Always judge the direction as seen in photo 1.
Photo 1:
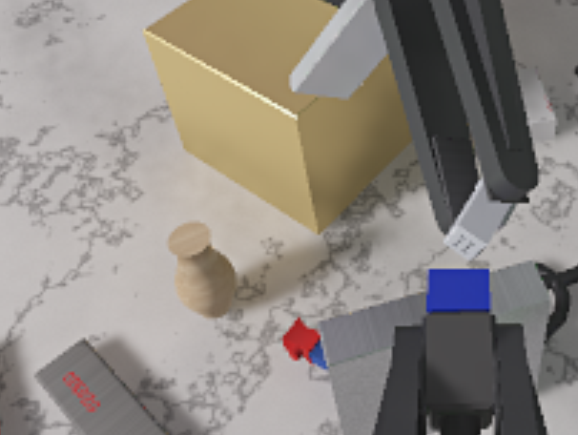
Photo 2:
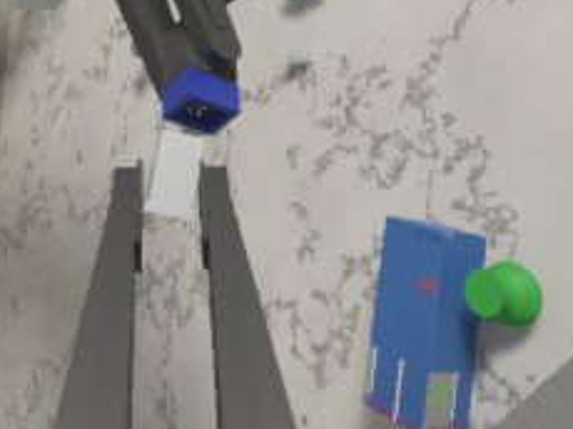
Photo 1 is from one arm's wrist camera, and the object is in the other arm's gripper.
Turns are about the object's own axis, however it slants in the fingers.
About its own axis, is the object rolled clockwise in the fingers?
no
